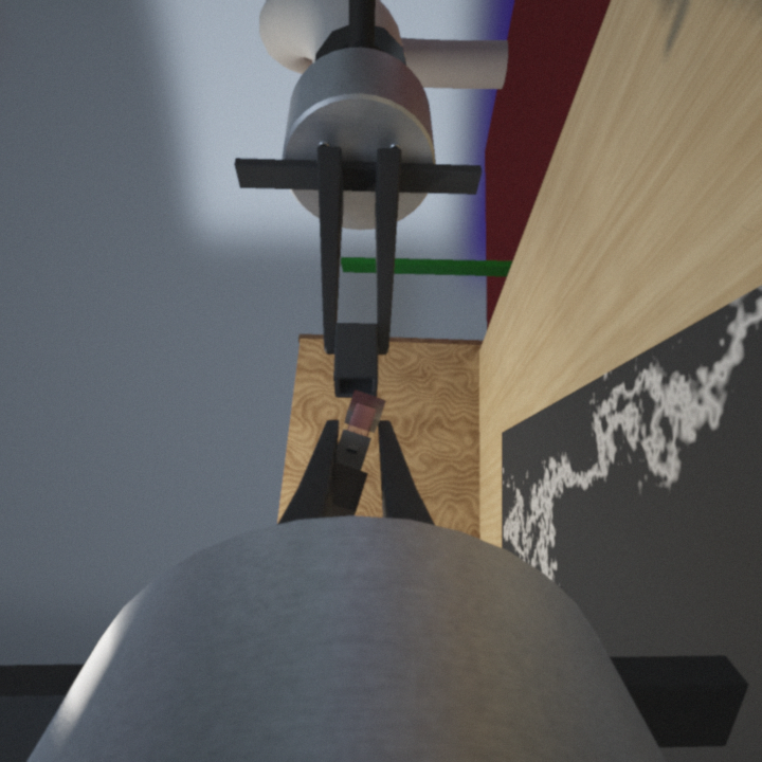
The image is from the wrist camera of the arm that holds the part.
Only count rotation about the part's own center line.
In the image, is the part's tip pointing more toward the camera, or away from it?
away
